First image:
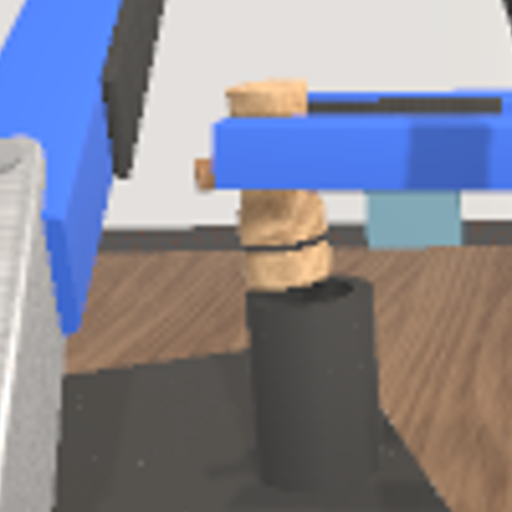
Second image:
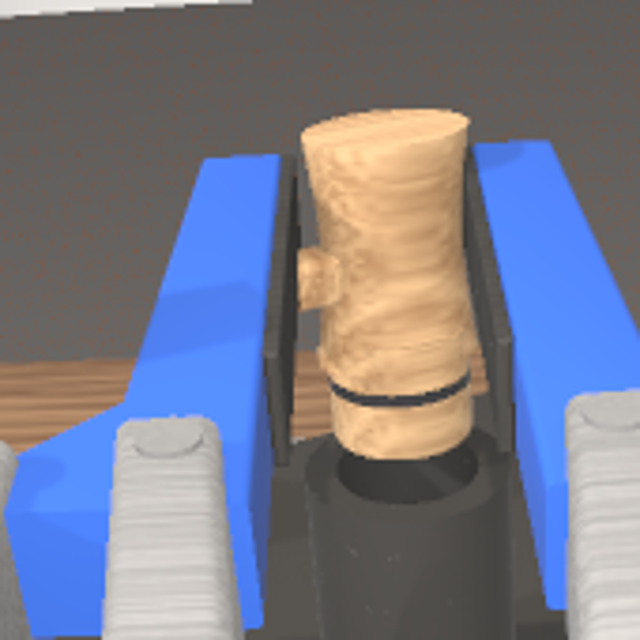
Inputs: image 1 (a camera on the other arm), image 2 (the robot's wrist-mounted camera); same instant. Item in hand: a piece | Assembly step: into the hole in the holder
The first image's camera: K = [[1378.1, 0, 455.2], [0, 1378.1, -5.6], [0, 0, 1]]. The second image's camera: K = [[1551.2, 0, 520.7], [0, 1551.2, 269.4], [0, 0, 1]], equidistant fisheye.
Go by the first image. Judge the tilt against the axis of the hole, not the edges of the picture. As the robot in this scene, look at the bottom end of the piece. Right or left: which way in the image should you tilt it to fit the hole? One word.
left
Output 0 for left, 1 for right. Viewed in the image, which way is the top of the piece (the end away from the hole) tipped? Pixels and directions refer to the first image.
0
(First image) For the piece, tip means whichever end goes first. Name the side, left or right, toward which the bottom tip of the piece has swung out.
right
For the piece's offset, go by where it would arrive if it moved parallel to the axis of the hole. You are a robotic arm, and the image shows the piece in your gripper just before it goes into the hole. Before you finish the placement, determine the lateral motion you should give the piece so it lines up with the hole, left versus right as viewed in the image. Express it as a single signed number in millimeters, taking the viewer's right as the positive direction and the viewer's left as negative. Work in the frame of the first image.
+3.2 mm
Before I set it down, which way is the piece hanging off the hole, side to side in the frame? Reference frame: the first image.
Left
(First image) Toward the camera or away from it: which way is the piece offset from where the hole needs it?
Away
